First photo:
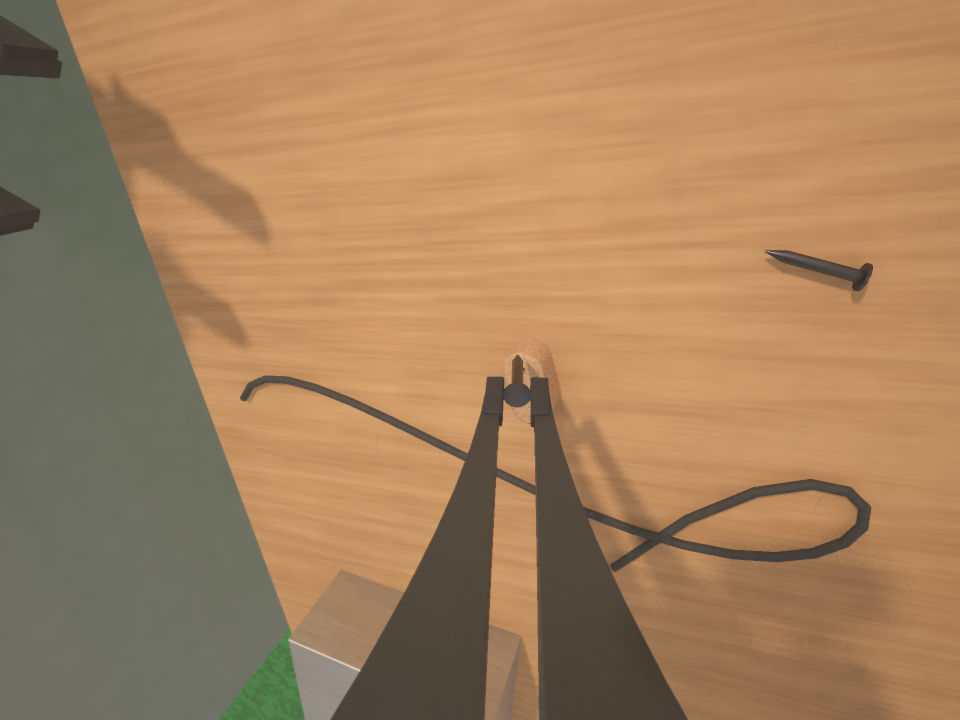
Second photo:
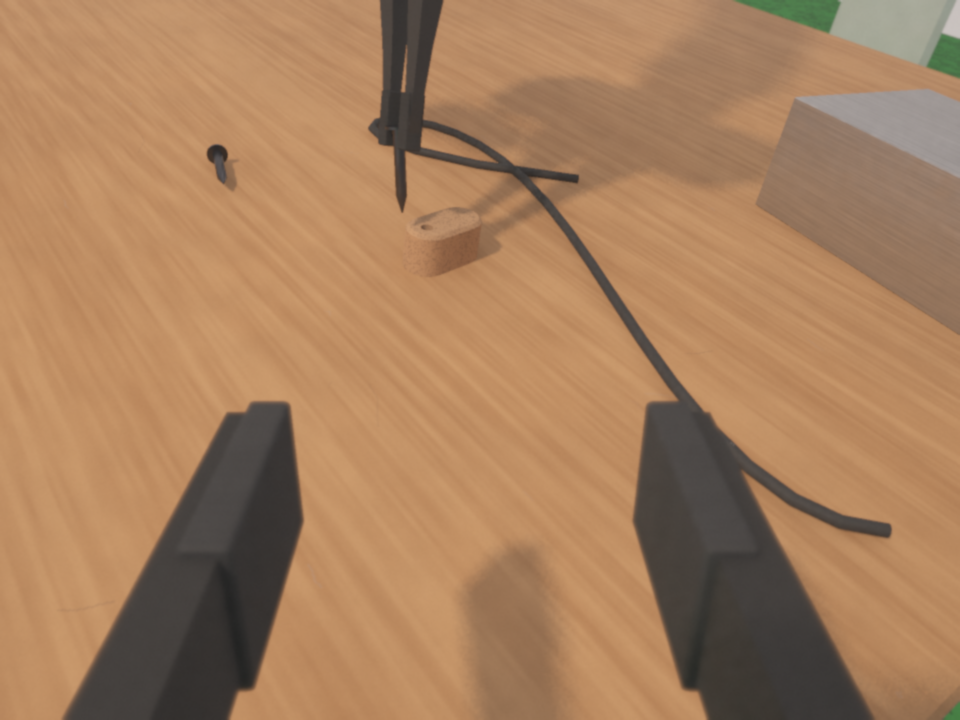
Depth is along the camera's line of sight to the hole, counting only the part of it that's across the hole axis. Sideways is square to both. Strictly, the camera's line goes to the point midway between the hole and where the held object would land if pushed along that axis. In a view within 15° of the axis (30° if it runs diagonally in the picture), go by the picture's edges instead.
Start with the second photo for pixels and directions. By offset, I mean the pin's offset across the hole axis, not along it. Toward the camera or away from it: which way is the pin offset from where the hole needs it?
Toward
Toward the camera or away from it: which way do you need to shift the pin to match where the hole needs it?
Away
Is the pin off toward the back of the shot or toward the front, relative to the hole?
Toward the front
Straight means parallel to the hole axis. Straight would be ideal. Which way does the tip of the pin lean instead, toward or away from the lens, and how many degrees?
Toward the lens, 15°
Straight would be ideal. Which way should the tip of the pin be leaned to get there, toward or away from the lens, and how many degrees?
Away from the lens, 15°
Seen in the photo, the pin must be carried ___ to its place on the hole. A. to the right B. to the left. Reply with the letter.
A
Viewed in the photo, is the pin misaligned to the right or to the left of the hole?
Left
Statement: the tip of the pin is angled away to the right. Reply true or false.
true
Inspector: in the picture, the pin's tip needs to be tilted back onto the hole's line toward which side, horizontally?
Left
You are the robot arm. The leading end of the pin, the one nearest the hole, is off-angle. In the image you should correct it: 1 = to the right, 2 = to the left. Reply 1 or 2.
2
